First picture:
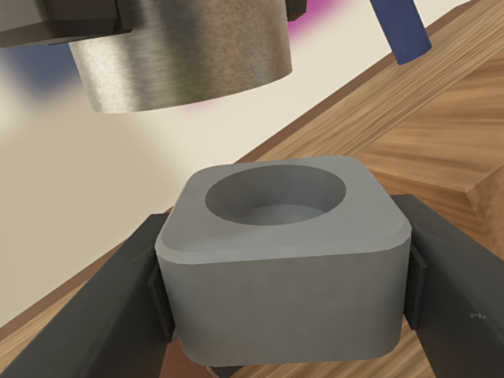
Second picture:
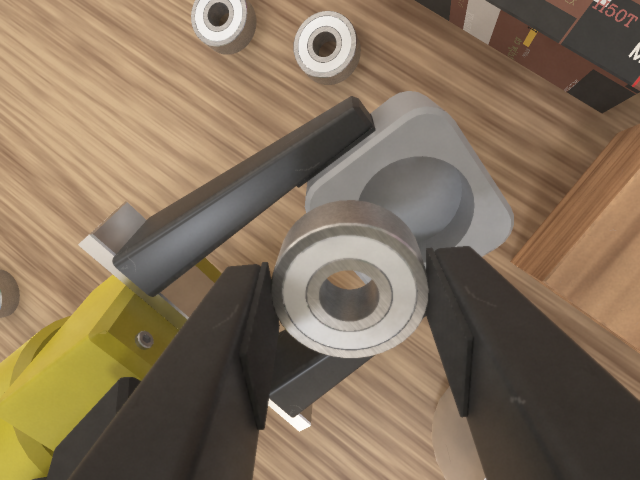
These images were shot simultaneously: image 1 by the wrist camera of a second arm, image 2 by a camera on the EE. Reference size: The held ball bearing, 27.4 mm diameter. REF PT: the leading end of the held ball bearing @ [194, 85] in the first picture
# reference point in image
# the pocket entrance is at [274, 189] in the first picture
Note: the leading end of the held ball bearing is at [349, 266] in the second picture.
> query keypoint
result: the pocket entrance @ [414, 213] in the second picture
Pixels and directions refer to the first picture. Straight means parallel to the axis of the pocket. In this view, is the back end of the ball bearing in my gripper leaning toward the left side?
Yes
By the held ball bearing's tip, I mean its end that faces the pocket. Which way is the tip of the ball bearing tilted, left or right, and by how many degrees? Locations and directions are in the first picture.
Right, 3.5 degrees
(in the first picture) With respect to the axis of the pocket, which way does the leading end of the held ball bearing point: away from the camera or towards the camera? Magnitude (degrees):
Away, 1.1 degrees
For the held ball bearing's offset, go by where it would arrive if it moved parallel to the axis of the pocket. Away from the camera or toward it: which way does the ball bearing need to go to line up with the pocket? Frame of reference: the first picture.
away
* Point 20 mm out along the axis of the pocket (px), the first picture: [265, 88]
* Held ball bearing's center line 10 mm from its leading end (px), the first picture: [176, 5]
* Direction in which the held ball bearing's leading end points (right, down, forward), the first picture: [0.16, 0.89, 0.43]
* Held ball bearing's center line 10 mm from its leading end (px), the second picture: [349, 294]
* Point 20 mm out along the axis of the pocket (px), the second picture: [433, 254]
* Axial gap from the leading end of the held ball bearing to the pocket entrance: 23.3 mm
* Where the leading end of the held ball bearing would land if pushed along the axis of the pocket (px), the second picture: [344, 217]
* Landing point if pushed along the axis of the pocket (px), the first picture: [218, 228]
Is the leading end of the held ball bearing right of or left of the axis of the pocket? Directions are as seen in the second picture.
Left
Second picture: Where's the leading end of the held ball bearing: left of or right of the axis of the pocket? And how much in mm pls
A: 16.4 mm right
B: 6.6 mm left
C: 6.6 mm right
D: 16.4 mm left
D
